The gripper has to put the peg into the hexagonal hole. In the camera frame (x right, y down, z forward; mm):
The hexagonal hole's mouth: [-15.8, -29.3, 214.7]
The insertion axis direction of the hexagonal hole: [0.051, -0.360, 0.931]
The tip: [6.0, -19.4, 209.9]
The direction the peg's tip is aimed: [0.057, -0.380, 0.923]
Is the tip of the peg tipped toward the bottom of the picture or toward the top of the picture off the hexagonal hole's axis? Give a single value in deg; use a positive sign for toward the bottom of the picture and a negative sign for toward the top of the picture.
-1.2
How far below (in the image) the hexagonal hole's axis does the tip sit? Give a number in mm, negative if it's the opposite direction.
7
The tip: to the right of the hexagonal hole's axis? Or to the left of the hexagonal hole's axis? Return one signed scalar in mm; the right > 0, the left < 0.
22
